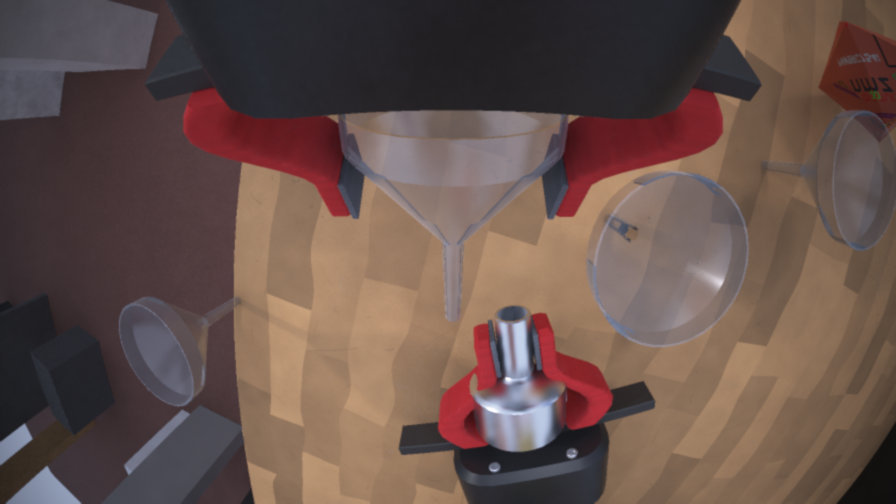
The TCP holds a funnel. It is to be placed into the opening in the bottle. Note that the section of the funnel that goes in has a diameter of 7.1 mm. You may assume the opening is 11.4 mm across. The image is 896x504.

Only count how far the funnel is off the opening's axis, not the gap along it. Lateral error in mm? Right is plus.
-22 mm
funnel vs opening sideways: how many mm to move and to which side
22 mm, right
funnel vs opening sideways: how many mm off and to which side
22 mm, left
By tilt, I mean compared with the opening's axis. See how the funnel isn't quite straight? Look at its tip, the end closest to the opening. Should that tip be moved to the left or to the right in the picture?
Right
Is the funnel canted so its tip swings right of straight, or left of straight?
Left
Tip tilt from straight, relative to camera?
19° away from the camera.
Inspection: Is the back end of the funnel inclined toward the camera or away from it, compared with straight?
The back end is inclined 19° toward the camera.
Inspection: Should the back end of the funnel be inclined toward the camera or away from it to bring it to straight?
The back end should be inclined 19° away from the camera.
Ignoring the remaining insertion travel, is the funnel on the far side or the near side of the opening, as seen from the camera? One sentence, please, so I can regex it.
It is on the far side.
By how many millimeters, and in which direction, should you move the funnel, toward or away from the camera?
1 mm toward the camera
